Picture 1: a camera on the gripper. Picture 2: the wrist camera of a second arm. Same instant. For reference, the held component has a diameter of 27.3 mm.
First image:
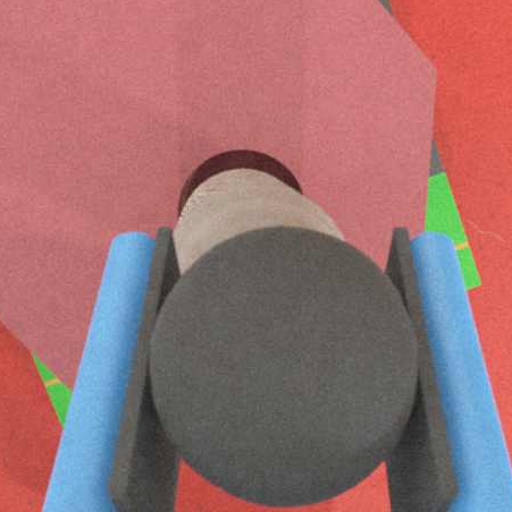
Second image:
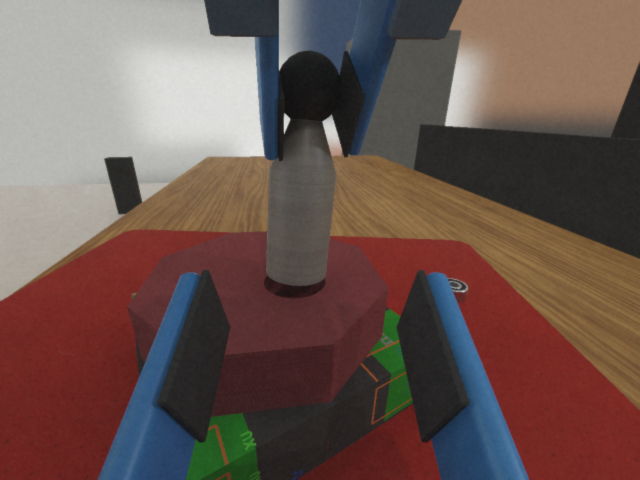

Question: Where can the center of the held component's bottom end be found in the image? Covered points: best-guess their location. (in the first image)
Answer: (242, 231)
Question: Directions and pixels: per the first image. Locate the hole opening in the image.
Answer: (242, 213)
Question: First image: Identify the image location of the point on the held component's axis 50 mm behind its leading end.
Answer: (261, 289)
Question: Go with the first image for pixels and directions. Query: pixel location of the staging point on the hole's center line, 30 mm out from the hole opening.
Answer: (237, 241)
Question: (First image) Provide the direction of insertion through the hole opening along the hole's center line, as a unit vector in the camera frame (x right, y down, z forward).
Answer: [-0.04, -0.10, 0.99]
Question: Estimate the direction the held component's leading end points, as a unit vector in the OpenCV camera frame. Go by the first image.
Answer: [-0.12, -0.06, 0.99]
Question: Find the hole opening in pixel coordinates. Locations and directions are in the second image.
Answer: (294, 280)
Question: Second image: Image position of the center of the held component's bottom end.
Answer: (296, 272)
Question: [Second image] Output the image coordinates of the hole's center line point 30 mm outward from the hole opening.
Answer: (294, 220)
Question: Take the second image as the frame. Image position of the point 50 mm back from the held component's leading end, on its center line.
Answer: (303, 159)
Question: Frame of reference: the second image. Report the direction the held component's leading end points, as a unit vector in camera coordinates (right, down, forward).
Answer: [-0.08, 0.94, 0.34]
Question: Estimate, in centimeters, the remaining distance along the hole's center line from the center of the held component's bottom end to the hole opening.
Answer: 0.62 cm
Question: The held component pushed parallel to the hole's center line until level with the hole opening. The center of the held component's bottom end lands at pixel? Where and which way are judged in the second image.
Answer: (296, 284)
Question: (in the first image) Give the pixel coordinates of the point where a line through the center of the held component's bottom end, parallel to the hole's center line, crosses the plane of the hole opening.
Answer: (243, 226)
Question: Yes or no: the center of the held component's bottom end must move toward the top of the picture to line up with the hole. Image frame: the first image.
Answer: yes
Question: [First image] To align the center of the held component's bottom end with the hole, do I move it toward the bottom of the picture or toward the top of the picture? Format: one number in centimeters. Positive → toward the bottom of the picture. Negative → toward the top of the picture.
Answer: -0.29
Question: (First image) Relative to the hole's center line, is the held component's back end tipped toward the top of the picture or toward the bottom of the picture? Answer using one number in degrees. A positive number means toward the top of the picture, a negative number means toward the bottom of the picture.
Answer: 2
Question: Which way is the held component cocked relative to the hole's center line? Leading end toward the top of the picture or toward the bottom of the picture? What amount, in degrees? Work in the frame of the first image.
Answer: down, 2 degrees
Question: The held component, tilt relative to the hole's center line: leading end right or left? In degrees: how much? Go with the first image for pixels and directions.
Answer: left, 5 degrees
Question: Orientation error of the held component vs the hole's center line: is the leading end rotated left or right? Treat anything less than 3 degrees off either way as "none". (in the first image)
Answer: left
